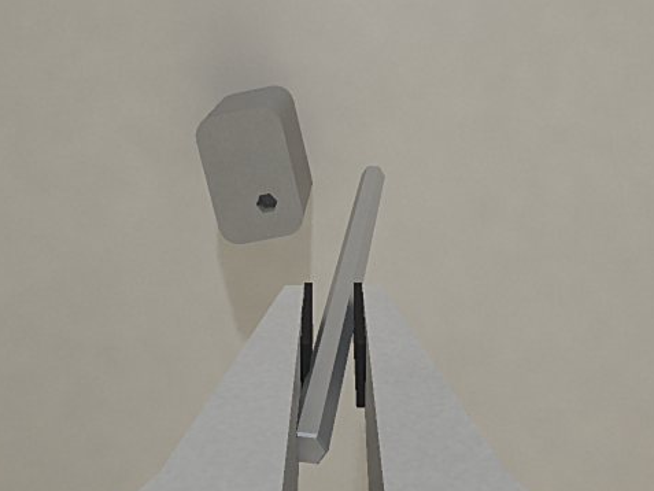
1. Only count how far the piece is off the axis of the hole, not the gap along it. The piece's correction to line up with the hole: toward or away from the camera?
Away
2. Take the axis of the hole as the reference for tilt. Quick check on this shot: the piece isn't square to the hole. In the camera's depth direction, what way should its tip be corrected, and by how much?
Away from the camera, 8°
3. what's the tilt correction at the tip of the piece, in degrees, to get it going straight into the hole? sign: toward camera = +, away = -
-8°
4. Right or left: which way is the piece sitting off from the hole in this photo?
right
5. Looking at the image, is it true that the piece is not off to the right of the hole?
No
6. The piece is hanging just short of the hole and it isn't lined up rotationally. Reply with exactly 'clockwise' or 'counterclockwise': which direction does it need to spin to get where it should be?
counterclockwise
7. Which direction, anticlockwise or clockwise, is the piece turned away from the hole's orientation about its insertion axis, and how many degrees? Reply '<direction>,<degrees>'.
clockwise,13
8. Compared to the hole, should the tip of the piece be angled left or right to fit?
Left.
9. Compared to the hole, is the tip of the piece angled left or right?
Right.
